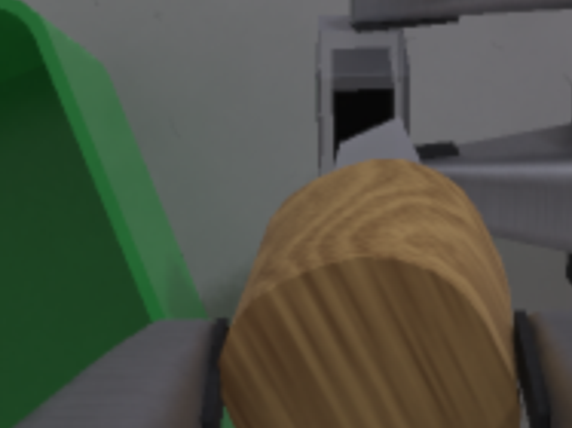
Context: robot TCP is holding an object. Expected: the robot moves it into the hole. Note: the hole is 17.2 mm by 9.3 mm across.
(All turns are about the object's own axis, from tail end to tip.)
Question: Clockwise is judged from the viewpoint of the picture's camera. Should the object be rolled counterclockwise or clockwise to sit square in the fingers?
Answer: Clockwise
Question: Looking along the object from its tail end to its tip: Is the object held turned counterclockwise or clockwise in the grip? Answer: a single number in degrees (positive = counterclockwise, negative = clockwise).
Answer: +25
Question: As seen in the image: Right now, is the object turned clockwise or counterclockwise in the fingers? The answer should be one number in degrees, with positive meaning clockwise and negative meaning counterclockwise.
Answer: -25
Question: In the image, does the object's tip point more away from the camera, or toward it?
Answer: Away
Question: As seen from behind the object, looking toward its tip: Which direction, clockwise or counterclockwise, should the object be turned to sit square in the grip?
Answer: Clockwise
